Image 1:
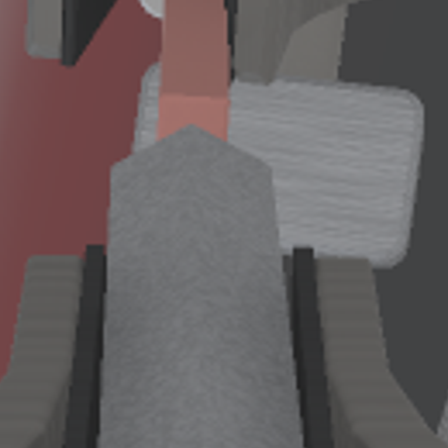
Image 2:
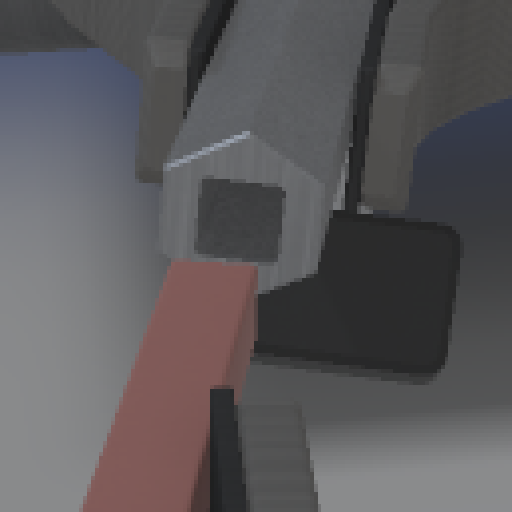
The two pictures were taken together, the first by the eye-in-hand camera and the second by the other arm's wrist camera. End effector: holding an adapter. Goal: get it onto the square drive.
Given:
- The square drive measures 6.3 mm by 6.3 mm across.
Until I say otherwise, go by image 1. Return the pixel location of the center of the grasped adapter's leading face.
(191, 206)
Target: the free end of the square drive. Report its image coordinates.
(192, 131)
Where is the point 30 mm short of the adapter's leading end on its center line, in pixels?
(197, 390)
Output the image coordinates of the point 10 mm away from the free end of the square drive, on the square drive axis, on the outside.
(192, 175)
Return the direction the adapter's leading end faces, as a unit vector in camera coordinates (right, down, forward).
[-0.03, -0.50, 0.86]
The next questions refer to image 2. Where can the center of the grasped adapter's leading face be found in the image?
(239, 221)
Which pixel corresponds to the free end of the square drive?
(213, 300)
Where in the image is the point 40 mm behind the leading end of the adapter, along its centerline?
(295, 61)
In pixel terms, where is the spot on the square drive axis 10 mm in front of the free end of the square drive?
(229, 249)
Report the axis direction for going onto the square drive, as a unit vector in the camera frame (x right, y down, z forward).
[-0.17, 0.47, -0.87]
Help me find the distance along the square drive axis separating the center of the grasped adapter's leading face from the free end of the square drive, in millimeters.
18.5 mm
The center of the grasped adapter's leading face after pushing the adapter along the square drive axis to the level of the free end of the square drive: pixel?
(211, 312)
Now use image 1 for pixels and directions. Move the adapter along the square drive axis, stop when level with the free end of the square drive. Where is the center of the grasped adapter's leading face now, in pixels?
(192, 121)
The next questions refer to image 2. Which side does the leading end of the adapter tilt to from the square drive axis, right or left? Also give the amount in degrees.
Left, 0.9 degrees
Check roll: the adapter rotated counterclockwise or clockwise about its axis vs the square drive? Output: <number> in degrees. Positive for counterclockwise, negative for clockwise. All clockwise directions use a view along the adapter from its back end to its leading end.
+3.7
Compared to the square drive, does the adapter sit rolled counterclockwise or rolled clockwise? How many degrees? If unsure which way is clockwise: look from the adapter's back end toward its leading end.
Counterclockwise, 3.7 degrees
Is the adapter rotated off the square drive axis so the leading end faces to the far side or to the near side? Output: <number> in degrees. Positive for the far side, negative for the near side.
+1.2
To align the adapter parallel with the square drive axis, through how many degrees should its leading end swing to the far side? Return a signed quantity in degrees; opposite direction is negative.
-1.2
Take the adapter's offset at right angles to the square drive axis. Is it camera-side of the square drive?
No.
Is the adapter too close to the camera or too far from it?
Too far
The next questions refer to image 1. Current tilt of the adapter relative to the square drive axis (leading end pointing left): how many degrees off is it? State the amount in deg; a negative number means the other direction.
+1.1
